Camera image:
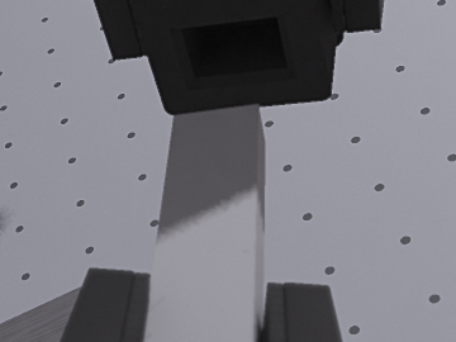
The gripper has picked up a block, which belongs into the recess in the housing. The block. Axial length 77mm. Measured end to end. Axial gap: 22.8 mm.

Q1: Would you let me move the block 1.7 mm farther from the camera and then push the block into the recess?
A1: Not yet. That move goes the wrong way. Tilt the block's back end 4.0 deg left and 8.0 deg farther from the camera, pivoting on its leading end. Turn it 2.1 deg counterclockwise, as seen from its back end. Move the block 1.7 mm closer to the camera. Then slide it straight in.
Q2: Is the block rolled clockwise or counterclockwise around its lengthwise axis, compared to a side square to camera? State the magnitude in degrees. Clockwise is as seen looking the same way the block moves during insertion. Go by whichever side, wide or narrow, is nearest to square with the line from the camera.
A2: counterclockwise, 13.5 deg
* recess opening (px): (233, 53)
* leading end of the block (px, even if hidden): (219, 128)
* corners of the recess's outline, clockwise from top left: (179, 33), (275, 21), (286, 73), (193, 83)
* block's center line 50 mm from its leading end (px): (207, 292)
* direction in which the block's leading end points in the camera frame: [0.07, -0.65, 0.76]
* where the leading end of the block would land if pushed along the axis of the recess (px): (233, 60)
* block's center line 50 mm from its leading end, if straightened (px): (181, 317)
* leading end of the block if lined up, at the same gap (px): (219, 121)
